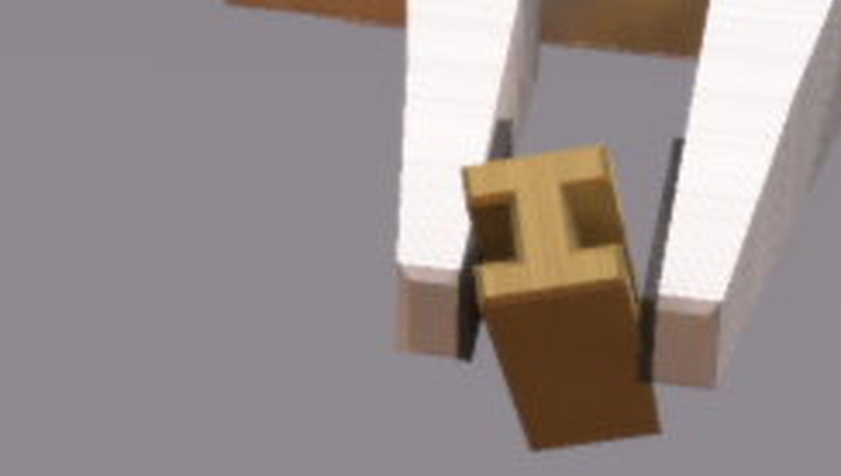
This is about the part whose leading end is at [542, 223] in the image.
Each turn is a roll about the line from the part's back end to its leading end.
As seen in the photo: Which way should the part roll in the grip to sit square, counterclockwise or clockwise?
clockwise

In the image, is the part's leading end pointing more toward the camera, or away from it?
toward

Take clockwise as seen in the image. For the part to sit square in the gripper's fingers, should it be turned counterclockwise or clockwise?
clockwise
